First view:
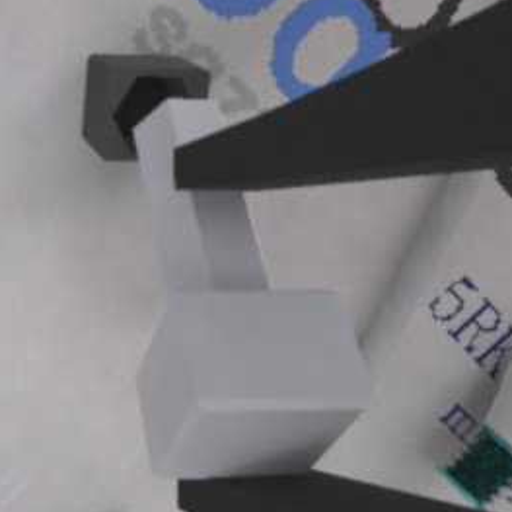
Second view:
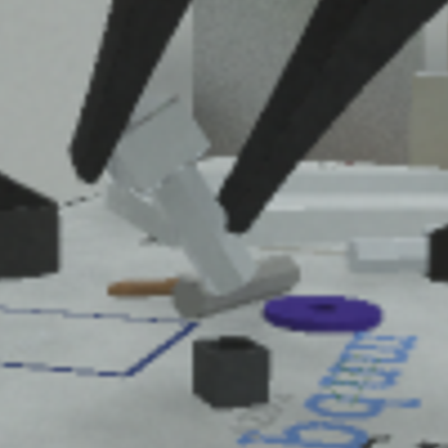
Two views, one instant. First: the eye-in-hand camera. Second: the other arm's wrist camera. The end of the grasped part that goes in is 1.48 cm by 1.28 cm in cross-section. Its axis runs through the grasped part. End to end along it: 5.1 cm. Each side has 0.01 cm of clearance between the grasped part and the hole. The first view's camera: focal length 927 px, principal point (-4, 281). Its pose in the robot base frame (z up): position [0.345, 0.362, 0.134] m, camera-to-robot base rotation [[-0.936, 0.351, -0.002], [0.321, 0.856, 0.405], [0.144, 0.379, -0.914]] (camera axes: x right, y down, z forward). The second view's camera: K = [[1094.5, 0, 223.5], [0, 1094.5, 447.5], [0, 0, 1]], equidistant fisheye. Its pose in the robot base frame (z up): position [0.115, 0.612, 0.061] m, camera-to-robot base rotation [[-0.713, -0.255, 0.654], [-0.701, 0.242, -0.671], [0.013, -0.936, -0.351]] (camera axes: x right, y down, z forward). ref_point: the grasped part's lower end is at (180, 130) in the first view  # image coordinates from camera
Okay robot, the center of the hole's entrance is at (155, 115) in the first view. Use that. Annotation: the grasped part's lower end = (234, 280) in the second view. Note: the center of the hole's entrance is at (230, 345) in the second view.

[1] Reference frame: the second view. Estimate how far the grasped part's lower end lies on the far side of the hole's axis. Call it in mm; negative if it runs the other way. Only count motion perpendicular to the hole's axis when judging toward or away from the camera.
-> 2.1
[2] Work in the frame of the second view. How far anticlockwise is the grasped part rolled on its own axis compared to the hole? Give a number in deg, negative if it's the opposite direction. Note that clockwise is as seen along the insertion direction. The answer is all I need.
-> 0.0
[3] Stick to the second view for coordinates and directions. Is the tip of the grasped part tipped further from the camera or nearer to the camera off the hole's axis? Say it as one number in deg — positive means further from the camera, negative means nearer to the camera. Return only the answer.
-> 13.2
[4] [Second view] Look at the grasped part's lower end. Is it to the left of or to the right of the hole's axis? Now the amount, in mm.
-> 0.7 mm right
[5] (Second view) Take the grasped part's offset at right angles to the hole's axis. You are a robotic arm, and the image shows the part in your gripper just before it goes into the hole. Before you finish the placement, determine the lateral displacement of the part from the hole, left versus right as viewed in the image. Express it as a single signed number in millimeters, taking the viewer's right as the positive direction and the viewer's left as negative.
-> +0.7 mm
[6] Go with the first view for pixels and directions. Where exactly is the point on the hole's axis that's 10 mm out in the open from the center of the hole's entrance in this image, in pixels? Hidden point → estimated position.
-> (174, 129)
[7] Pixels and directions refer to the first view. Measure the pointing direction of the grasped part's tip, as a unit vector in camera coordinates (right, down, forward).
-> [-0.07, -0.82, 0.57]
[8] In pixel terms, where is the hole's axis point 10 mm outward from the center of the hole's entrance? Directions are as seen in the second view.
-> (231, 308)
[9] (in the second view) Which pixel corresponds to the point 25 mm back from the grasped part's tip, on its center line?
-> (185, 203)
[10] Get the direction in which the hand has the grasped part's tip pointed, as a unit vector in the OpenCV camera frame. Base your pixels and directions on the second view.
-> [0.50, 0.73, 0.48]
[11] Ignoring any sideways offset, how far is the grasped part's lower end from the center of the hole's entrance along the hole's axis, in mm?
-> 17.2 mm
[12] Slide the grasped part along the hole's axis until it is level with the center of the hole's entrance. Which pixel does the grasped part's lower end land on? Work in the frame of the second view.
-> (233, 343)
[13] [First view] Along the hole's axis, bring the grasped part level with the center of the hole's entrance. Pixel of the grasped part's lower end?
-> (147, 106)
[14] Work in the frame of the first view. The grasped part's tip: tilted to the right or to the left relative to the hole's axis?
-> Right
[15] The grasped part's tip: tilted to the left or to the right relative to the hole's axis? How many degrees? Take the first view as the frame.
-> 3.2 deg right
